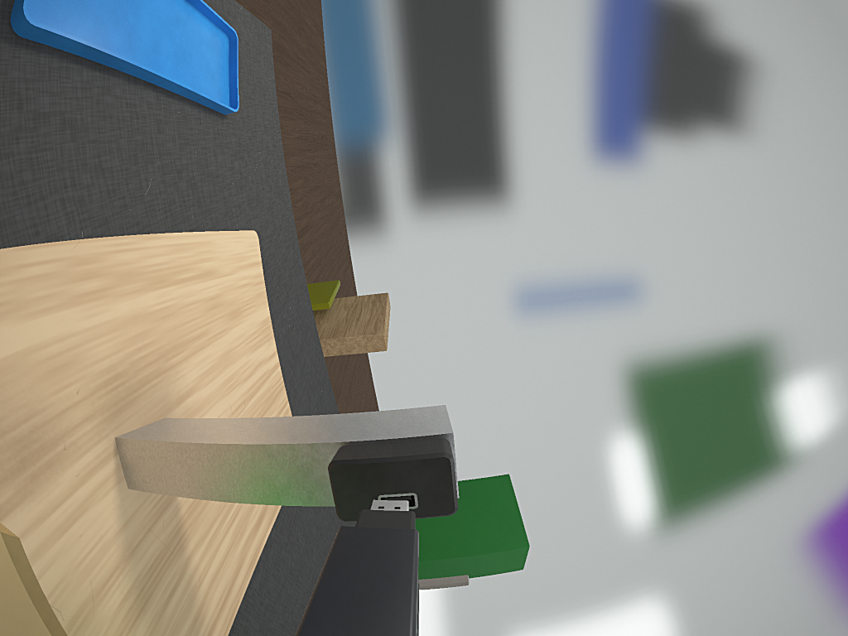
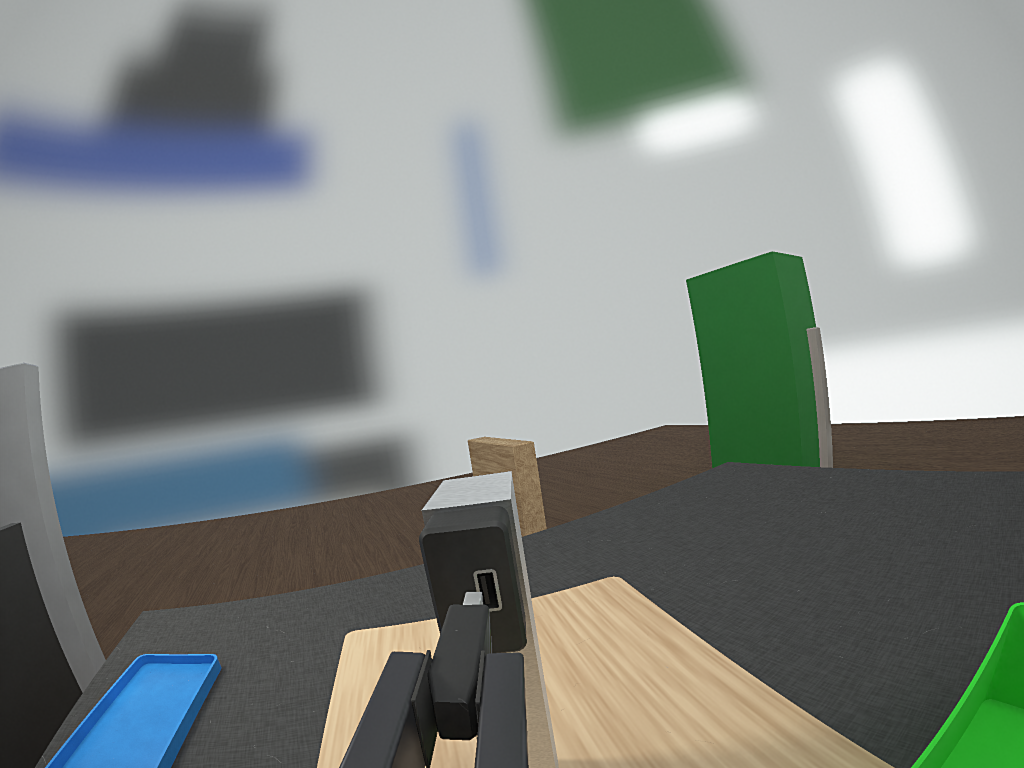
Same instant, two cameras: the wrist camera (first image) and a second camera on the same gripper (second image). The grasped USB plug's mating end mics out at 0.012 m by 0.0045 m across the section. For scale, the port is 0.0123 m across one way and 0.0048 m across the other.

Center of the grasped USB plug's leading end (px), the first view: [390, 505]
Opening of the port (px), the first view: [398, 502]
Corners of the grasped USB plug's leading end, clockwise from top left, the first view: [373, 499], [408, 500], [408, 511], [373, 510]
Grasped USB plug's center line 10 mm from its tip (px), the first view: [388, 520]
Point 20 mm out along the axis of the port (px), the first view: [394, 530]
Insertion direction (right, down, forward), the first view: [-0.01, 0.00, 1.00]
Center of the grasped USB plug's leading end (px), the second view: [475, 610]
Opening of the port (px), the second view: [488, 591]
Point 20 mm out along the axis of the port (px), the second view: [484, 624]
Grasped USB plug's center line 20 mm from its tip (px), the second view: [468, 648]
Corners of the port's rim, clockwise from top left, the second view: [476, 573], [492, 571], [499, 607], [483, 609]
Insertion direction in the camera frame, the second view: [0.00, 0.01, 1.00]
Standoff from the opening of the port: 8.7 mm
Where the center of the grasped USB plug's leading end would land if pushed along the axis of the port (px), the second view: [477, 596]
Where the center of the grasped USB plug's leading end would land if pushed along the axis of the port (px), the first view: [392, 494]
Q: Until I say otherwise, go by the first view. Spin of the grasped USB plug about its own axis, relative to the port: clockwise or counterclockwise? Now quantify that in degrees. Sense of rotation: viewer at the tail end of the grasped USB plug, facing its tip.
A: Clockwise, 6°
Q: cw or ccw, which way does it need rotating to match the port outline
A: ccw
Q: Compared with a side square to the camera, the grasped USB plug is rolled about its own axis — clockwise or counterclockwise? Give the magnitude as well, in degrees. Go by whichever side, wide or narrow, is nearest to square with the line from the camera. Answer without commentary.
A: Counterclockwise, 10°
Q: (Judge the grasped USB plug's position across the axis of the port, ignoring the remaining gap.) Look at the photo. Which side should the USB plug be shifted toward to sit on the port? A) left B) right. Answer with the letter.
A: B
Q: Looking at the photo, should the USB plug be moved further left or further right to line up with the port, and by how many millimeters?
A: Further right, 2.3 mm
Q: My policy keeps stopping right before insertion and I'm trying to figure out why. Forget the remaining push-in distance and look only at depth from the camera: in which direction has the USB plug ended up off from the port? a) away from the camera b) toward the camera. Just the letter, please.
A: b
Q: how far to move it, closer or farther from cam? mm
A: farther, 2.9 mm
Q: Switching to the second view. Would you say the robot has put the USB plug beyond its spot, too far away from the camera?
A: Yes
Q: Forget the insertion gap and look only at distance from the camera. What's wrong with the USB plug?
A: Too far from the camera.
